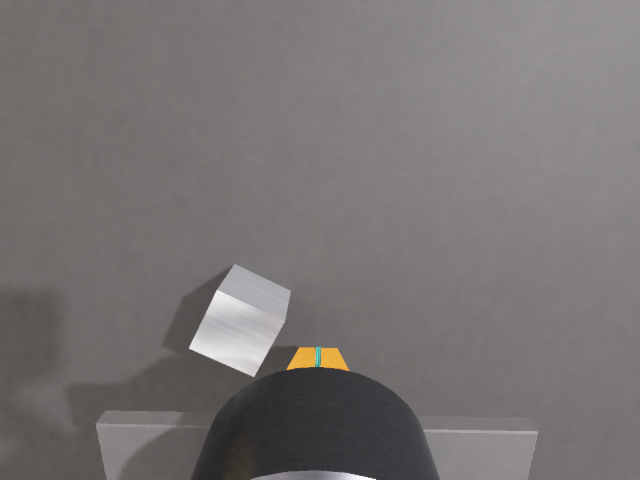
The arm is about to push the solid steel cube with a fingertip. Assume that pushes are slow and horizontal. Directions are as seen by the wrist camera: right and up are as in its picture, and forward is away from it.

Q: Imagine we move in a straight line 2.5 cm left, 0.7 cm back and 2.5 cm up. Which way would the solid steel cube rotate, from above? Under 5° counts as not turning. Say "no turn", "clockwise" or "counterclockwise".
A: counterclockwise
